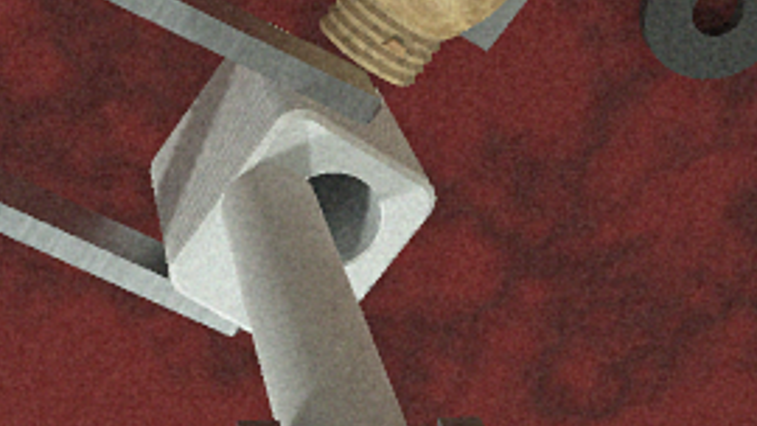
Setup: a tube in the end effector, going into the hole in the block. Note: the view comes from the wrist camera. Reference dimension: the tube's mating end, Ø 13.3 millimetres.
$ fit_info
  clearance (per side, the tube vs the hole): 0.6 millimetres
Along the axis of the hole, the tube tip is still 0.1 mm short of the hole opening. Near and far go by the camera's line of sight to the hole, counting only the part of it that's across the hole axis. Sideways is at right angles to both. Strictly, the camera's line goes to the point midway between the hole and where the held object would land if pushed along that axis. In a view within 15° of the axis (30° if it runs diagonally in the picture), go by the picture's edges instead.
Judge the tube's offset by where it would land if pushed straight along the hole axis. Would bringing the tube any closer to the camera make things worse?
Yes

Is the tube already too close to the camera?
Yes

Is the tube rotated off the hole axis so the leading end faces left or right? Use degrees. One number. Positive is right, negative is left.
0

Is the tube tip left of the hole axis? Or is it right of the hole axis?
left

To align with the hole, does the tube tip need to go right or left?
right

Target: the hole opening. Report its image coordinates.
(330, 221)

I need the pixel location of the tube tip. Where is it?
(267, 205)

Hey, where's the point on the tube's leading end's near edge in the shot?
(254, 169)

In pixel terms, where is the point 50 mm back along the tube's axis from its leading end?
(329, 392)

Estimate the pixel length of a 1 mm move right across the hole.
7.2

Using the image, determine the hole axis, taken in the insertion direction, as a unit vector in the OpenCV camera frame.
[-0.01, -0.43, 0.90]

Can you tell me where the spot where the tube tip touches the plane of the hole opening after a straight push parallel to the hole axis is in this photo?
(267, 205)

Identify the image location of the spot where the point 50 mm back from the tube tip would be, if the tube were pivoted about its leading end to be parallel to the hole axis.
(329, 392)

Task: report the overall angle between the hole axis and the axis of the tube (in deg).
0°
